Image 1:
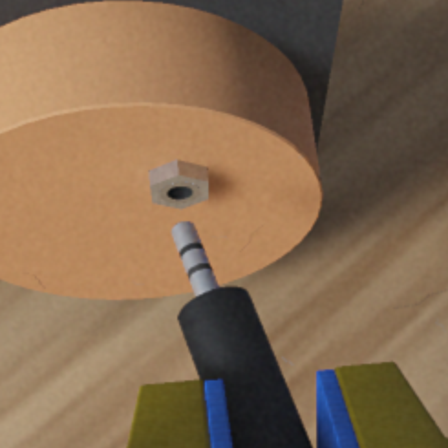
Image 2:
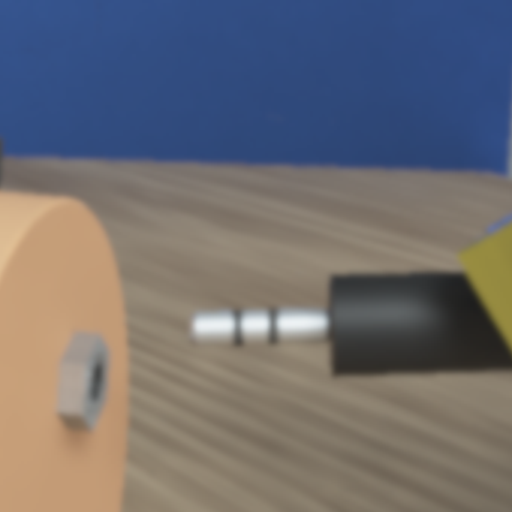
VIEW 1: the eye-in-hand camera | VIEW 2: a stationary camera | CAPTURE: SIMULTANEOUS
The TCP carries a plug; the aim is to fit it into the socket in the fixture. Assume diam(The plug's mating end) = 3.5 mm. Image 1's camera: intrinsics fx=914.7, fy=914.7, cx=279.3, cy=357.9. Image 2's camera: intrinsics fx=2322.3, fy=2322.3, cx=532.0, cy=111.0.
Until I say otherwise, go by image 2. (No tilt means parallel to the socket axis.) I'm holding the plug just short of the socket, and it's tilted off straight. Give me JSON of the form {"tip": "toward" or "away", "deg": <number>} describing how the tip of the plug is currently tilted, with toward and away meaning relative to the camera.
{"tip": "toward", "deg": 12.5}
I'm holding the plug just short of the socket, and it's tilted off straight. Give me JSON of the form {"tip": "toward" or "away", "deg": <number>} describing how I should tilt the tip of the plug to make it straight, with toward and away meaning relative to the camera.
{"tip": "away", "deg": 12.5}
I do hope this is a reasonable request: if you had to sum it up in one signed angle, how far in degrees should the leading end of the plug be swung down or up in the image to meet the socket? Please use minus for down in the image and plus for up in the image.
+7.4°
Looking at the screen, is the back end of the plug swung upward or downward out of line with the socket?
upward
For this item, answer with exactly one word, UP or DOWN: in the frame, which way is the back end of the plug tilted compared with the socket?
UP
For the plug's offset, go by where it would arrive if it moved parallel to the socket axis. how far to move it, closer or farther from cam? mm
farther, 1 mm
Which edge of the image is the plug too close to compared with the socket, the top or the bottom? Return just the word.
top
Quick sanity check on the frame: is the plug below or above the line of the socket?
Above
